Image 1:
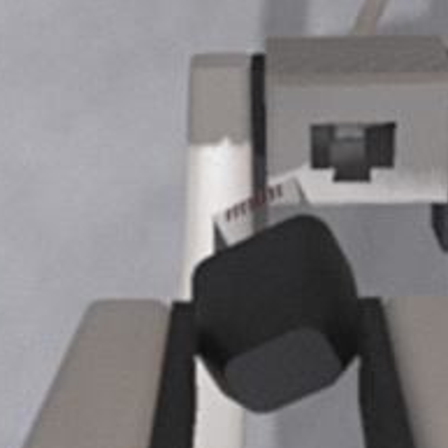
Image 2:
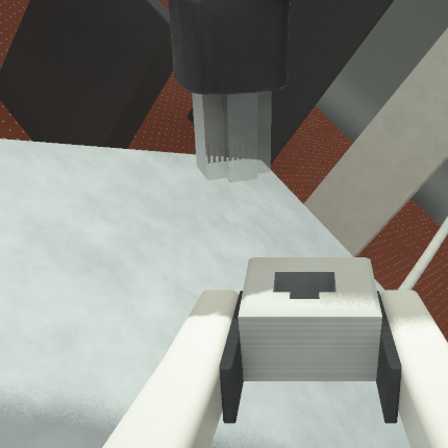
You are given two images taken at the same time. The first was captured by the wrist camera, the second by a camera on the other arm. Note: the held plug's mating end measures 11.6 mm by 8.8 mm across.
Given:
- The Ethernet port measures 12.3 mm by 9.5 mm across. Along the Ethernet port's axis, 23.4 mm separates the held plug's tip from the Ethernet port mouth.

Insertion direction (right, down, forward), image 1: [0.01, -0.47, 0.88]
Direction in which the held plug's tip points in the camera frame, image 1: [-0.04, -0.47, 0.88]
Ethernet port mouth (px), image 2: (304, 281)
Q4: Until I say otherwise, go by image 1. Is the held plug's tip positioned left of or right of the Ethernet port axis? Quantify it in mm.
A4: Left, 12.6 mm
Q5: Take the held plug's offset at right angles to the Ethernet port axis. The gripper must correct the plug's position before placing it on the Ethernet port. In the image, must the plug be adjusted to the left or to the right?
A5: To the right
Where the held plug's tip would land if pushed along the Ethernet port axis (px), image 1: (264, 139)
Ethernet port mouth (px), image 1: (352, 146)
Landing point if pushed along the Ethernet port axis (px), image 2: (241, 278)
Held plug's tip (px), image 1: (264, 215)
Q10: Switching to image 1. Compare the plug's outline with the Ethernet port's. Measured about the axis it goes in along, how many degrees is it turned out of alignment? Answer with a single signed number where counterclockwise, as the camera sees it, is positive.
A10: +26 degrees
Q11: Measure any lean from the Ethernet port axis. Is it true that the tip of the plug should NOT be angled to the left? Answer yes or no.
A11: yes
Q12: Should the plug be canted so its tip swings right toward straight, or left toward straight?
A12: Right
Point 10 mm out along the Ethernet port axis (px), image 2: (304, 238)
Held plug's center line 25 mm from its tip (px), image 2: (229, 17)
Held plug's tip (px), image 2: (233, 169)
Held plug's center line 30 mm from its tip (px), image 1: (281, 351)
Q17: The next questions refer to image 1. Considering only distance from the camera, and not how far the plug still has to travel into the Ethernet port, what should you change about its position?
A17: Move it farther from the camera
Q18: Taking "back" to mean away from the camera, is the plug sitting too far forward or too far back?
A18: too far forward
